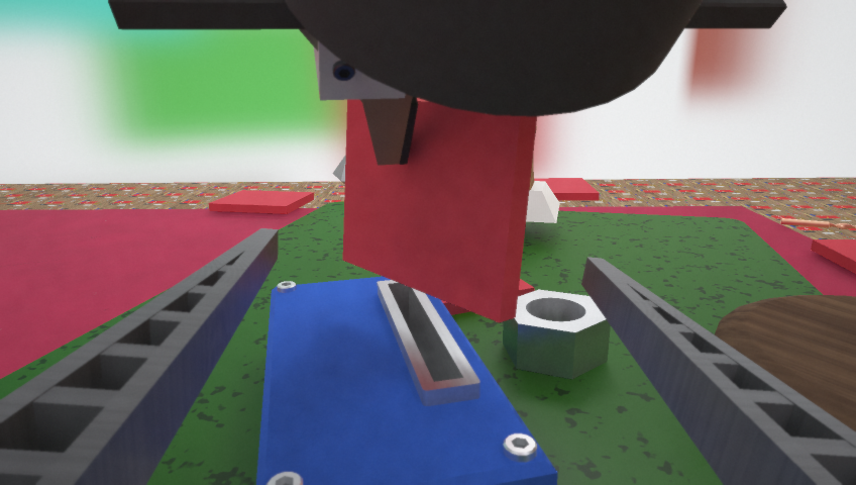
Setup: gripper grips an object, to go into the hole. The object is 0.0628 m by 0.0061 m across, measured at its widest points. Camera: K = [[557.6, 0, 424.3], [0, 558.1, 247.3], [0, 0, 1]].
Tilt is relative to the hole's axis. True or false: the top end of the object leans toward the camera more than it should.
False

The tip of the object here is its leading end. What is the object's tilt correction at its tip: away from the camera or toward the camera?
The tip needs 3.7° away from the camera.

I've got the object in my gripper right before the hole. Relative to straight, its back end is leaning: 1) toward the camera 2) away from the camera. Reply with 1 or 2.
2

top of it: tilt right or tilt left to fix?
left

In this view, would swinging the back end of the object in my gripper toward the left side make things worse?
No

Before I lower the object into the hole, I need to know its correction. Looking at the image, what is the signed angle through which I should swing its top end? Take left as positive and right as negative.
4.7°
